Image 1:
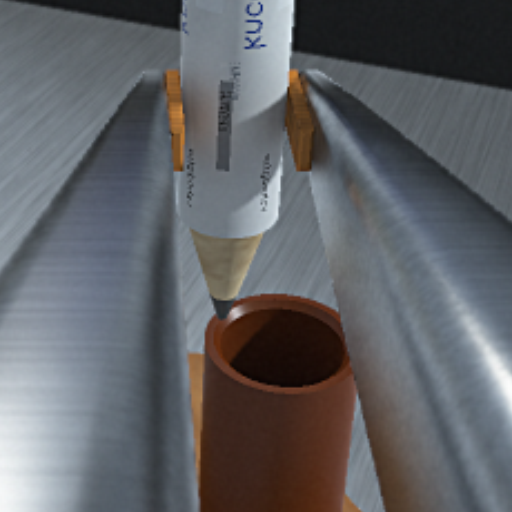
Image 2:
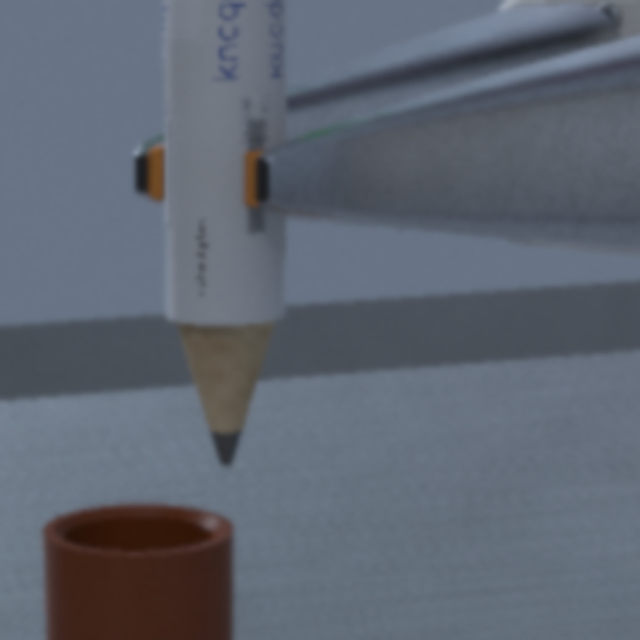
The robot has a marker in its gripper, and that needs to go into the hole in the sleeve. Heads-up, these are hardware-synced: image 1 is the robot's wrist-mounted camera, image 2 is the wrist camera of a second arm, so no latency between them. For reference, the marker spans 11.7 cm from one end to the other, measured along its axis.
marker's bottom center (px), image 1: (222, 317)
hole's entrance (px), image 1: (282, 340)
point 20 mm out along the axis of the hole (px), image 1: (290, 240)
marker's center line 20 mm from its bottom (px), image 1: (227, 209)
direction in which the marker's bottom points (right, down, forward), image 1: [0.00, 0.88, 0.47]
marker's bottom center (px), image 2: (226, 465)
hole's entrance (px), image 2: (138, 528)
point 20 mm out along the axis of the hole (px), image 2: (136, 383)
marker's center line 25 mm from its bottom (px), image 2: (225, 276)
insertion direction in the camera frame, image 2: [0.04, 0.97, 0.25]
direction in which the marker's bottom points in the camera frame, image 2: [0.04, 0.97, 0.25]
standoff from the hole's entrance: 9.5 mm
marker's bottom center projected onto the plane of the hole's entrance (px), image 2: (226, 535)
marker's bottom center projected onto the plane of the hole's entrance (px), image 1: (219, 364)
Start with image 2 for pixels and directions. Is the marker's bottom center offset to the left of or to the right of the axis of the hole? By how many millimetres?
11.8 mm right
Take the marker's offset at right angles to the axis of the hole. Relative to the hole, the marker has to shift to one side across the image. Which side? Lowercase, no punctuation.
left
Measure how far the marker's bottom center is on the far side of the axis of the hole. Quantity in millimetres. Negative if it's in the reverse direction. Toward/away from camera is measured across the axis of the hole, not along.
-3.8
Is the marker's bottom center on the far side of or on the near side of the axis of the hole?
near side
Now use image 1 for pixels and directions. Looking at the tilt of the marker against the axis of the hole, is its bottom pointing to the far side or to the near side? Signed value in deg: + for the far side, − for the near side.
0
